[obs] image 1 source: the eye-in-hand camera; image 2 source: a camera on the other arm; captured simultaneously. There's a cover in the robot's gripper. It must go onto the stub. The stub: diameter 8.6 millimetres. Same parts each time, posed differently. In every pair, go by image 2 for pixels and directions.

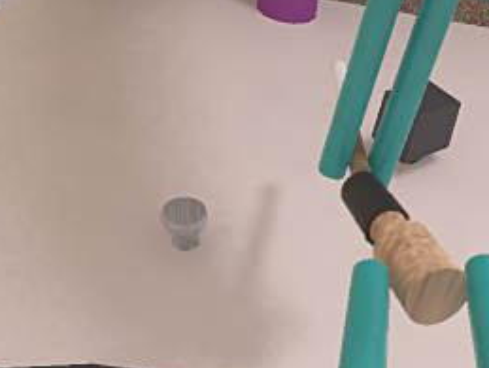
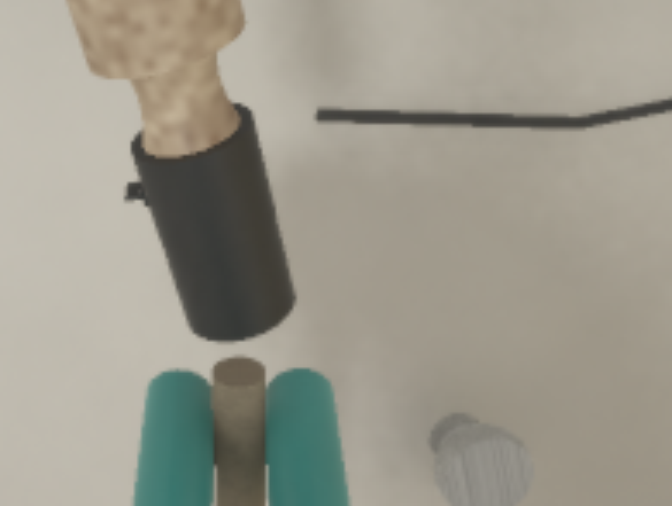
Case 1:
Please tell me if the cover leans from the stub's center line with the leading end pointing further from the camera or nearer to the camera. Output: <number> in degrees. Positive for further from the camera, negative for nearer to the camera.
4
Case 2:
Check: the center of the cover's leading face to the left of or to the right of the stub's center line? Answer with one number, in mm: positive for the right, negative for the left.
0.4
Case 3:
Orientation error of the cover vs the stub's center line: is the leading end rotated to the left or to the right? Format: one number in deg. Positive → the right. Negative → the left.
12

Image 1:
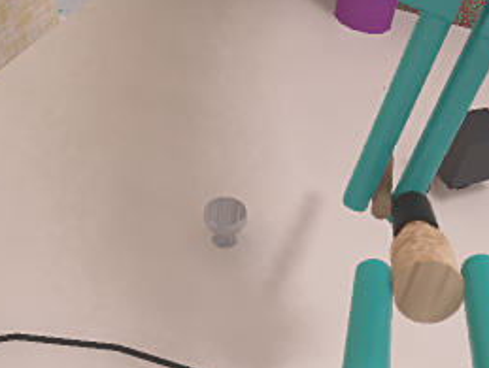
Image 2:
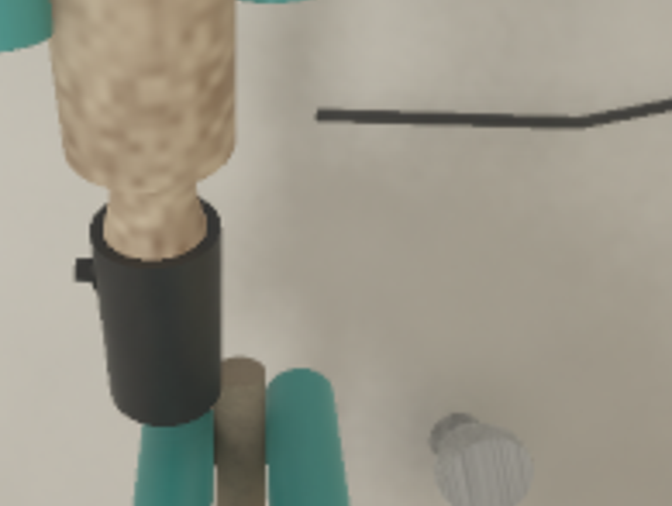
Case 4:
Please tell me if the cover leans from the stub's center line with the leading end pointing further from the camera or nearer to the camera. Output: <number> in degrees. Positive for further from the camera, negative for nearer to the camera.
11
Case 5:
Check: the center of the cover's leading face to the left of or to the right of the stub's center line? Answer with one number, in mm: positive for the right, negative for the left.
-11.5
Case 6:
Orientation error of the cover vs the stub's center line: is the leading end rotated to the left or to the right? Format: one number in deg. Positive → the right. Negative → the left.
0
